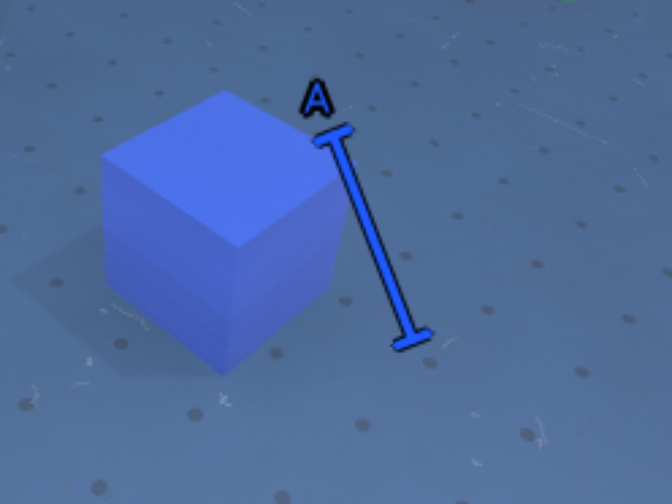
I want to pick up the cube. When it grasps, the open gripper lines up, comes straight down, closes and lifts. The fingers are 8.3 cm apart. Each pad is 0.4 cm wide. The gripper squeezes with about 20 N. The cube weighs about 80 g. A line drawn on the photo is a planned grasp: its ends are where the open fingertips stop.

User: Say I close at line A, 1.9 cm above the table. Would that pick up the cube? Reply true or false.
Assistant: false
